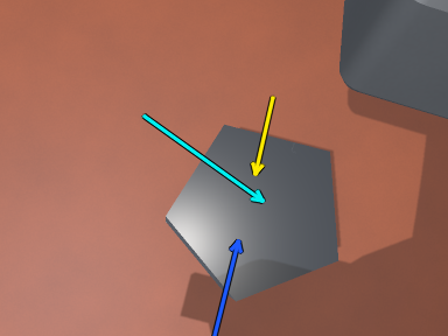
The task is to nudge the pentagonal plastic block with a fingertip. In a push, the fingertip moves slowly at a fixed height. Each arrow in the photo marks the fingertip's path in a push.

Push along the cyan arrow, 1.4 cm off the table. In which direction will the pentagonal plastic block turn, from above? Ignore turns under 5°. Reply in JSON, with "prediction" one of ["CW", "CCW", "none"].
{"prediction": "CW"}
